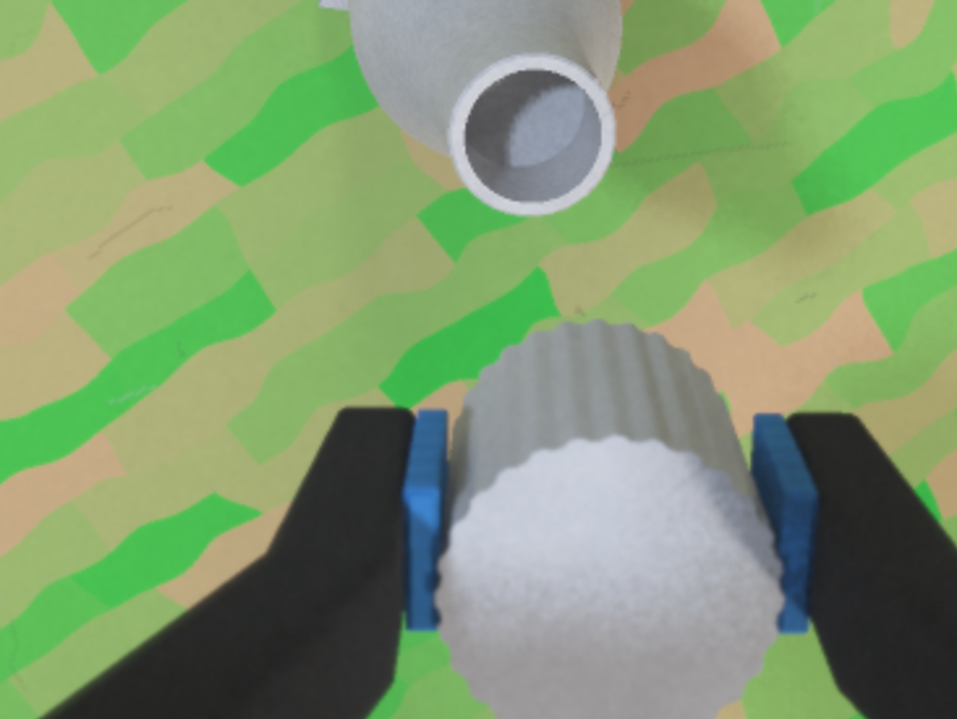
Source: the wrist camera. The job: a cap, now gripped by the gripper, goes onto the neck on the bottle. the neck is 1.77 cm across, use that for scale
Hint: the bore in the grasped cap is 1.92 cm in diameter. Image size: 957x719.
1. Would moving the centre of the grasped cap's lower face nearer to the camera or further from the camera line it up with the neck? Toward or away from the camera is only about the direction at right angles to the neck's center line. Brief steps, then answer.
Leading end at x=593, y=456, neck at x=533, y=137
Gap along the axis ≈ 44.9 mm
Pushed straight on, it lands at x=529, y=263
Its miss has a component of 117.6 px further from the camera
Scale that way ≈ 8.88 px/mm
Offset = 117.6 / 8.88 = 13.2 mm
=> nearer
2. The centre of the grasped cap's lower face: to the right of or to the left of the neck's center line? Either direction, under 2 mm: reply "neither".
left
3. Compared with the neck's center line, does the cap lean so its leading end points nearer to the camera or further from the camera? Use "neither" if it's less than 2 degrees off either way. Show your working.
If it were straight, the cap would be seen about 29° from end-on
It's seen about 21° from end-on
Its rear end leans 29 - 21 = 8° nearer to the camera, so its leading end points further from the camera
=> further
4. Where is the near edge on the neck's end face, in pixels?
x=505, y=59
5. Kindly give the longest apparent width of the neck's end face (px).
169
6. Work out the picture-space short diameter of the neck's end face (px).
161
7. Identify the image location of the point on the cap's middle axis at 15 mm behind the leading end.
x=601, y=524
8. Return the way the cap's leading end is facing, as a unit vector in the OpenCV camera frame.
[-0.05, -0.33, 0.94]
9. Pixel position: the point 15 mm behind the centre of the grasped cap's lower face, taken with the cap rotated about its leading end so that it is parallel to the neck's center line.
x=622, y=545
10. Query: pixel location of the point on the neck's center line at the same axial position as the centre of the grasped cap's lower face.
x=600, y=302
